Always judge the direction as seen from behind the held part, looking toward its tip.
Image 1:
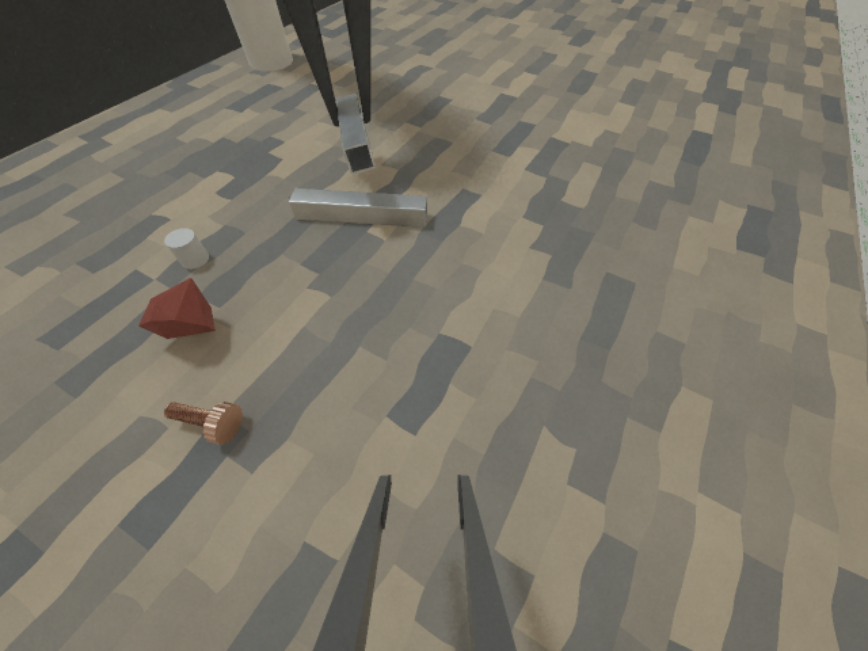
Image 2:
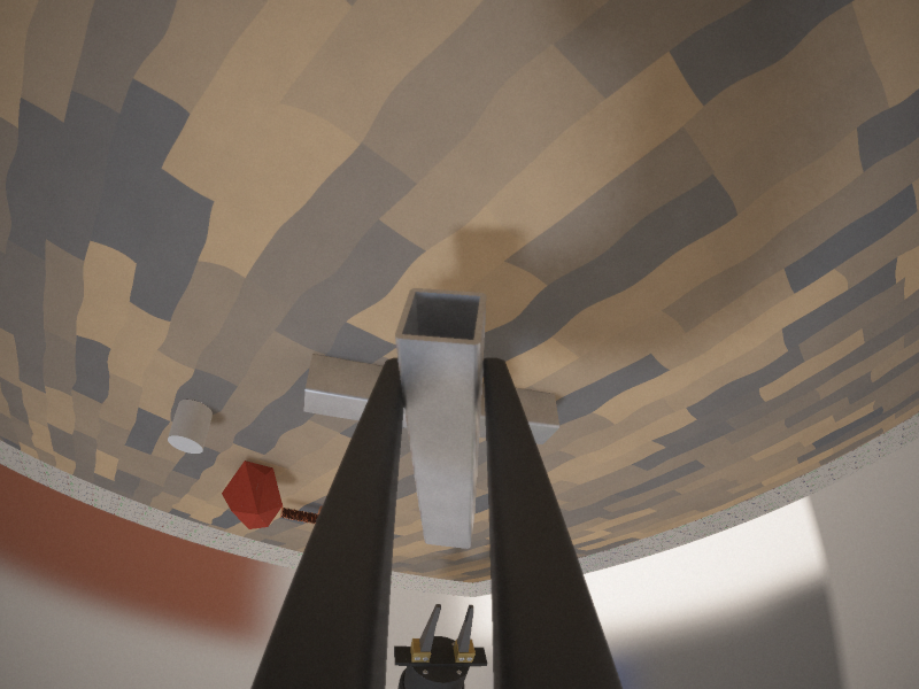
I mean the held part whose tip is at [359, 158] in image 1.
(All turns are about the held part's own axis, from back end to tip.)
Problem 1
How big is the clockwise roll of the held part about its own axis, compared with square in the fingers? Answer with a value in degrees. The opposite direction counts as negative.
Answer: 7
